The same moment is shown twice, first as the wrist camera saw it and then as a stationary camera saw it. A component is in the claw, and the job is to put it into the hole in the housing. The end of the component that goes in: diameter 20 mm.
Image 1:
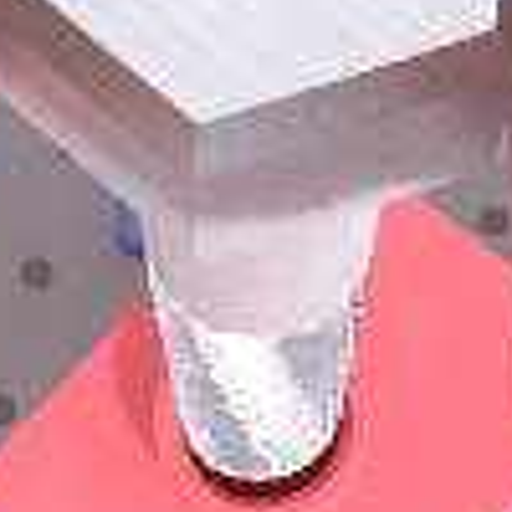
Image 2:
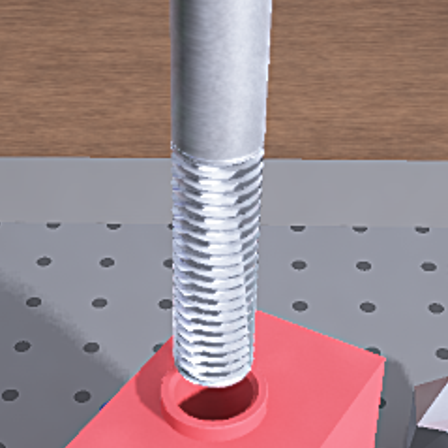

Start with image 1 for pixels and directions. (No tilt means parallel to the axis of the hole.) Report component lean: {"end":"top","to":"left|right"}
{"end":"top","to":"right"}
